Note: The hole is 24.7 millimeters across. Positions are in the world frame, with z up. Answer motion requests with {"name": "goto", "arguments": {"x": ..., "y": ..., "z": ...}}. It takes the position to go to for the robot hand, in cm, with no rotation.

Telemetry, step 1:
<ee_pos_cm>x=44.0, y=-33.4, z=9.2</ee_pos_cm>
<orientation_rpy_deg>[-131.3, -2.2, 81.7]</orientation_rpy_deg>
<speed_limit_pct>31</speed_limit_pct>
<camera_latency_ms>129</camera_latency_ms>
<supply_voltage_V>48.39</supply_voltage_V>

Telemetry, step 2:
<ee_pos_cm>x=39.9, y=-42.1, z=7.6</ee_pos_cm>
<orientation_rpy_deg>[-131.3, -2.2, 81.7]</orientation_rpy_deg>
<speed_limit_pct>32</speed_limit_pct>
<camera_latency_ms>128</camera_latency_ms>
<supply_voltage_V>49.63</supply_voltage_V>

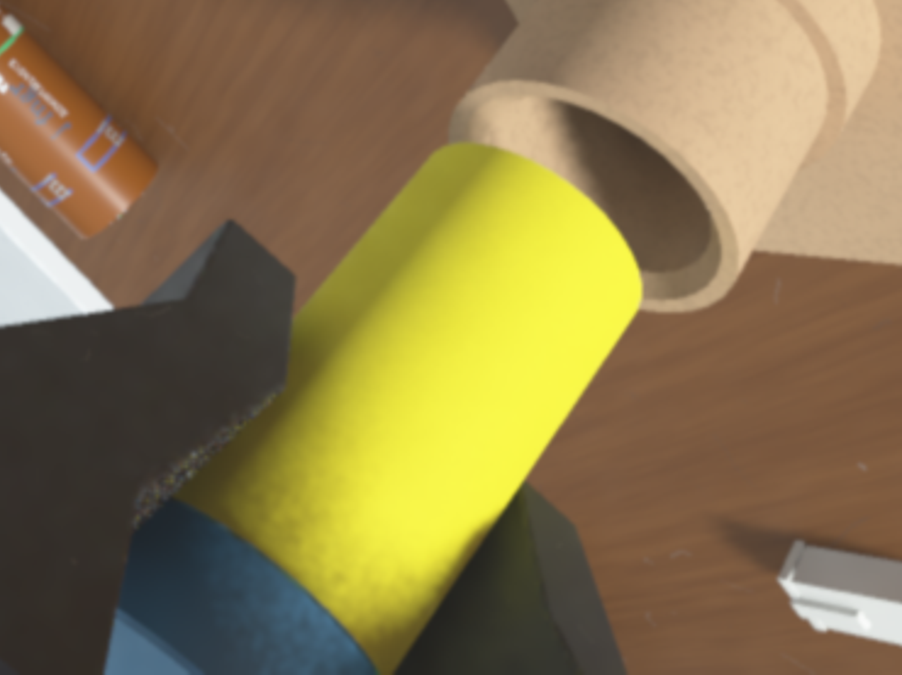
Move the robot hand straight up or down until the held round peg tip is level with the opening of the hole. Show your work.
Now at x=39.9, y=-42.1, z=7.6
Move by x=0.0, y=0.0, z=-0.9
x: 39.9 + 0.0 = 39.9
y: -42.1 + 0.0 = -42.1
z: 7.6 - 0.9 = 6.7
=> {"name": "goto", "arguments": {"x": 39.9, "y": -42.1, "z": 6.7}}
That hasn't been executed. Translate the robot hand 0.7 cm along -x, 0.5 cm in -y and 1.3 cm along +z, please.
{"name": "goto", "arguments": {"x": 39.2, "y": -42.6, "z": 8.9}}
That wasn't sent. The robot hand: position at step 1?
x=44.0, y=-33.4, z=9.2
